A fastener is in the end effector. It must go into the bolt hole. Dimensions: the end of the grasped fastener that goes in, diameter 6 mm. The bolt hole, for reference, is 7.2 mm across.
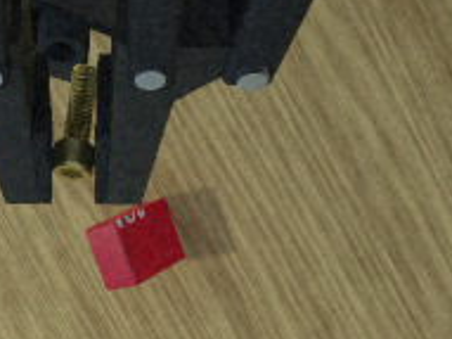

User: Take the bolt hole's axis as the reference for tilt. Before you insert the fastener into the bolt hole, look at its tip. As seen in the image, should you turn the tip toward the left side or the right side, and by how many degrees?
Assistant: The left side, 4 degrees
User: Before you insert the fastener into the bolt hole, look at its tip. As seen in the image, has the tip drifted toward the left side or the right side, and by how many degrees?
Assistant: The right side, 4 degrees
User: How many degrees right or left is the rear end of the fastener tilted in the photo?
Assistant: 4° left.
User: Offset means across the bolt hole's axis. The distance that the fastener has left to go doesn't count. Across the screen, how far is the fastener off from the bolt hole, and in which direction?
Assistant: 5.9 mm to the right
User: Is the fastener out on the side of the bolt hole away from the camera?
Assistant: No
